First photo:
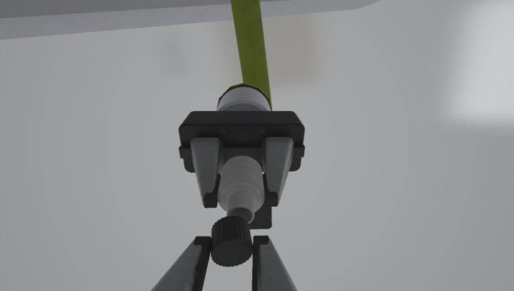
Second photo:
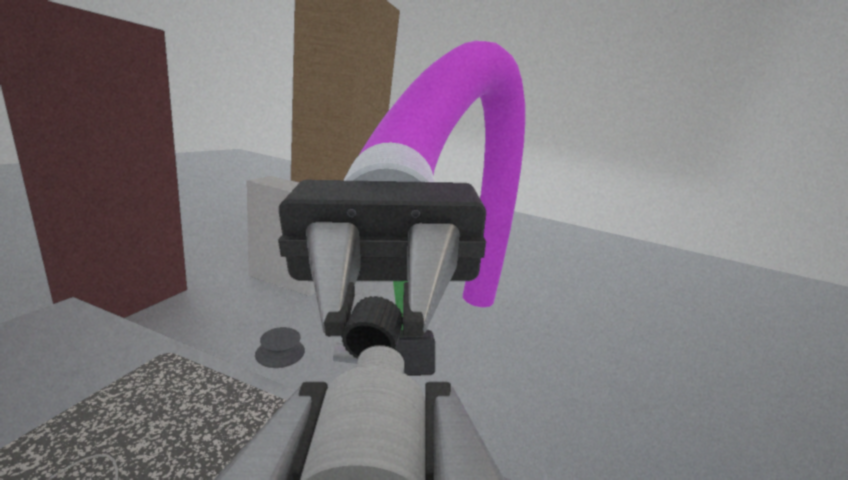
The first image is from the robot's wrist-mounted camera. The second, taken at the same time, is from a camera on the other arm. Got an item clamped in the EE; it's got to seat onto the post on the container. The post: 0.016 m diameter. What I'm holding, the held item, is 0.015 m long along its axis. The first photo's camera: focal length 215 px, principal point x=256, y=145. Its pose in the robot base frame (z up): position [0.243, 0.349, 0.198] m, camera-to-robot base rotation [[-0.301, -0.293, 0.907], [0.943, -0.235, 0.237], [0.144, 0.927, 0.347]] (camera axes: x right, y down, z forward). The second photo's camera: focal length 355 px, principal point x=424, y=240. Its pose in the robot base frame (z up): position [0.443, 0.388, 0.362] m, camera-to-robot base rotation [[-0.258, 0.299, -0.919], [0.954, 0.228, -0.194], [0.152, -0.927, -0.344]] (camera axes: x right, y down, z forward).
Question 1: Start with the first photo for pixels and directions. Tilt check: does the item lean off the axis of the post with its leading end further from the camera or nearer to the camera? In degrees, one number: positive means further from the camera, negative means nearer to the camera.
-1
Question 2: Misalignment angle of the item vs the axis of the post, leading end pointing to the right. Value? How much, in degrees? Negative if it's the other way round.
-8
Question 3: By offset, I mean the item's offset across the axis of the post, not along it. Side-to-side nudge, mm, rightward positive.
5.2 mm
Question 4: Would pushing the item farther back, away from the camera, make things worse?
Yes
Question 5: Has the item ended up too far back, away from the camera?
Yes
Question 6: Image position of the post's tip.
x=240, y=216
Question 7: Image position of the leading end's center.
x=230, y=229
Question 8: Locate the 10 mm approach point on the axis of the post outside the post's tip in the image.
x=240, y=230
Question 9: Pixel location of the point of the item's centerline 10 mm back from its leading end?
x=231, y=245
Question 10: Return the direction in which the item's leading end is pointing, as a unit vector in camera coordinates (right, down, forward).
[-0.18, -0.47, 0.86]
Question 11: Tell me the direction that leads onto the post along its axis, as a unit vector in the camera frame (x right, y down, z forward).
[-0.04, -0.45, 0.89]
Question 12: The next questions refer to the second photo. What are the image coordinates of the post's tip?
x=381, y=363
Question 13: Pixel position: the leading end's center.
x=368, y=343
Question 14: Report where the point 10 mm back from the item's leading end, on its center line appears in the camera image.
x=375, y=324
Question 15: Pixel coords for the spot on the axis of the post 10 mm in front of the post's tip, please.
x=383, y=342
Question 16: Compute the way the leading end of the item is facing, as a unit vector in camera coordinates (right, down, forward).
[-0.13, 0.48, -0.87]
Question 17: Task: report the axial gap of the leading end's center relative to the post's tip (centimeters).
0.78
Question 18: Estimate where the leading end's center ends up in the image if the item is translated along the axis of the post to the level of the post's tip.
x=365, y=359
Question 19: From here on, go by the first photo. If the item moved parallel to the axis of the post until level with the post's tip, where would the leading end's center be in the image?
x=231, y=218
